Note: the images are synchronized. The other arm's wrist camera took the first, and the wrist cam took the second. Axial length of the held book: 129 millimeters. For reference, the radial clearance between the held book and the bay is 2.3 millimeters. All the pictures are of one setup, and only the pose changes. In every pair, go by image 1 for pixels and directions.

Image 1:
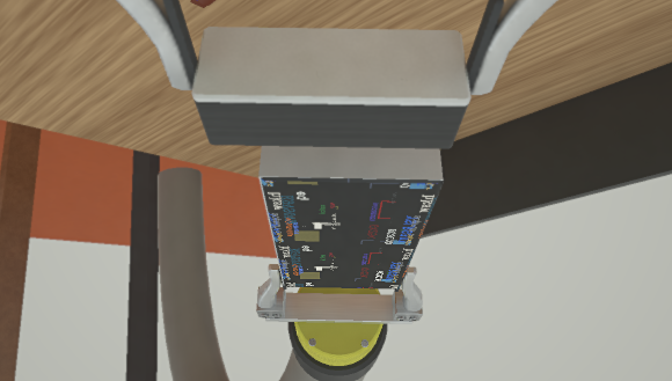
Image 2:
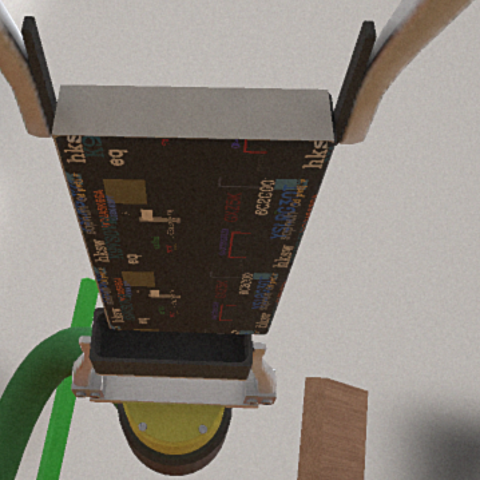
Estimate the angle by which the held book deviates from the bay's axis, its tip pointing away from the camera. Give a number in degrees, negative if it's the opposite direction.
0
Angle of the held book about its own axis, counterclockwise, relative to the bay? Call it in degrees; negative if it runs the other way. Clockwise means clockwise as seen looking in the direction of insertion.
0
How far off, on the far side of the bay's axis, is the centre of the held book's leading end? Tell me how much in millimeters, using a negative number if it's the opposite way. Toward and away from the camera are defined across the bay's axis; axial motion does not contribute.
-0.2
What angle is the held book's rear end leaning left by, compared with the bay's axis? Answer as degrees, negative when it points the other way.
0
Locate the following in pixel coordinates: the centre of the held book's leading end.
[352, 159]
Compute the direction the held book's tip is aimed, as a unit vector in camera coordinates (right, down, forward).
[0.00, -0.53, -0.85]

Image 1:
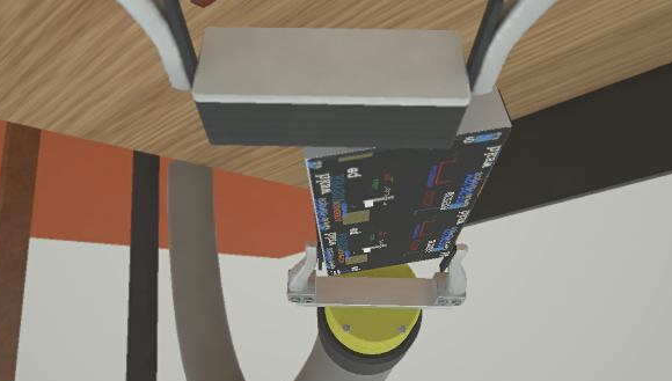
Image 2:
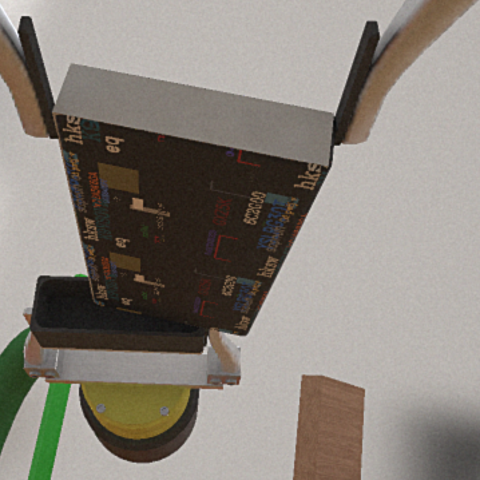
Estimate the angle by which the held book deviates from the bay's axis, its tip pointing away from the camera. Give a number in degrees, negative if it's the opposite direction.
-3
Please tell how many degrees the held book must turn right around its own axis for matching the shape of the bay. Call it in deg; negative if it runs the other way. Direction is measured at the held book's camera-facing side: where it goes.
-10
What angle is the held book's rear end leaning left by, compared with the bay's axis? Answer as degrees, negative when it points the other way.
-3
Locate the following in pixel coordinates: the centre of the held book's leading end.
[405, 121]
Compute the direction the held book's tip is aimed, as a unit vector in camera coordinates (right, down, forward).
[-0.06, -0.50, -0.87]

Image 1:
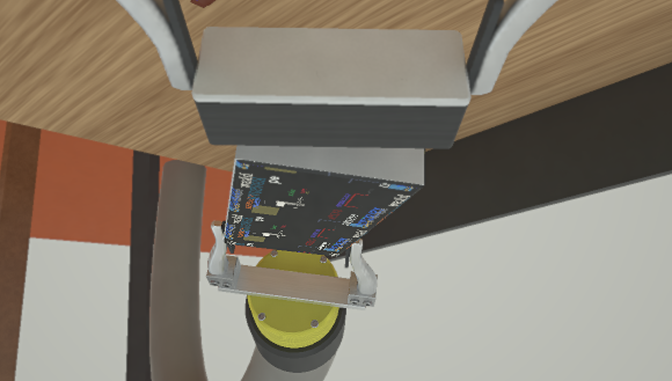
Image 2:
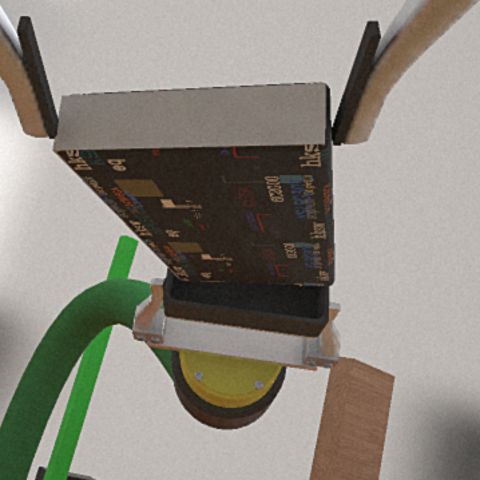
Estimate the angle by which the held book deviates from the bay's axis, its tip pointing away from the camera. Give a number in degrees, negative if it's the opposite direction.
-8
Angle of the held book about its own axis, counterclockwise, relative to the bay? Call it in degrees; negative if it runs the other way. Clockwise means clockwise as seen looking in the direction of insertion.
2
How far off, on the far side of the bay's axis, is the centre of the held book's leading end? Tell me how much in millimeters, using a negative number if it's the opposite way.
-3.1
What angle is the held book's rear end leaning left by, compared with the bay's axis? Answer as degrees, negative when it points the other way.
12
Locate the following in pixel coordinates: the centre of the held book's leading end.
[335, 151]
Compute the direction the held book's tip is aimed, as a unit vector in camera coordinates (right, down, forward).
[0.20, -0.39, -0.90]

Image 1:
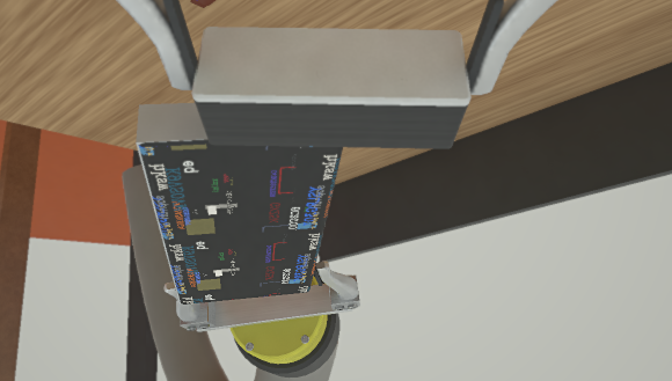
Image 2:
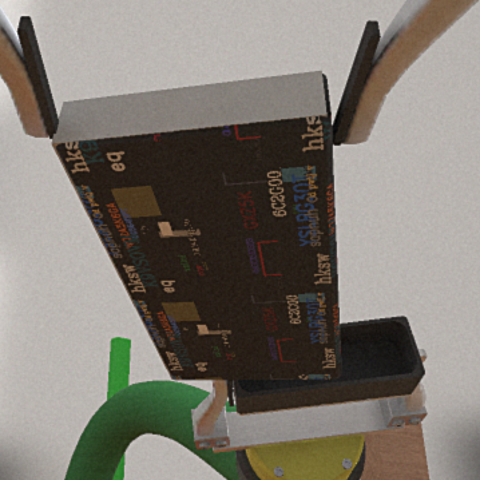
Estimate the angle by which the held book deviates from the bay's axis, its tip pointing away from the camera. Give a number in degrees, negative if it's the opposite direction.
5
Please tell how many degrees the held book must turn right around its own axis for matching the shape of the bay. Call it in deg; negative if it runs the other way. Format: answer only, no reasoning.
-9
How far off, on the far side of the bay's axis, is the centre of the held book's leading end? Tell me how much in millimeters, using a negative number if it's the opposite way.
4.1
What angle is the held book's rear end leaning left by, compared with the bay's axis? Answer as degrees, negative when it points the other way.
7
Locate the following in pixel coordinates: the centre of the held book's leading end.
[244, 118]
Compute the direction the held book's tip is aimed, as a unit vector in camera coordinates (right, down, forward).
[0.11, -0.61, -0.78]
